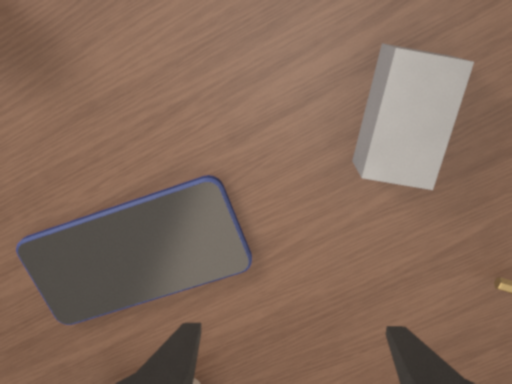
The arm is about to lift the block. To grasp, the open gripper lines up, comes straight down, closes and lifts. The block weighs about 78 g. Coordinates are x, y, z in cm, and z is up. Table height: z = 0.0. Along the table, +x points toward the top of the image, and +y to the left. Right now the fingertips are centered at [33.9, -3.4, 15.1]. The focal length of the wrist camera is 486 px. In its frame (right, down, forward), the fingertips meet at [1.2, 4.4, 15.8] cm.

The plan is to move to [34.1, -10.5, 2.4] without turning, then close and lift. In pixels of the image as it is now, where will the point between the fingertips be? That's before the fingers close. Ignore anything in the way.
[406, 187]

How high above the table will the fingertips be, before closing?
2.4 cm

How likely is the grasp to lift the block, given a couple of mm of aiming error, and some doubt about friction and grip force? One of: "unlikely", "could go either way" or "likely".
unlikely

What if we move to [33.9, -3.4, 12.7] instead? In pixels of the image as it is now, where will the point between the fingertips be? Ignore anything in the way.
[290, 289]

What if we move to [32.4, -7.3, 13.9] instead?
[400, 343]

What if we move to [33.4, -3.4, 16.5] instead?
[295, 371]

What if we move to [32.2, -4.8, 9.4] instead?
[317, 280]

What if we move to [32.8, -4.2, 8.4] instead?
[301, 257]
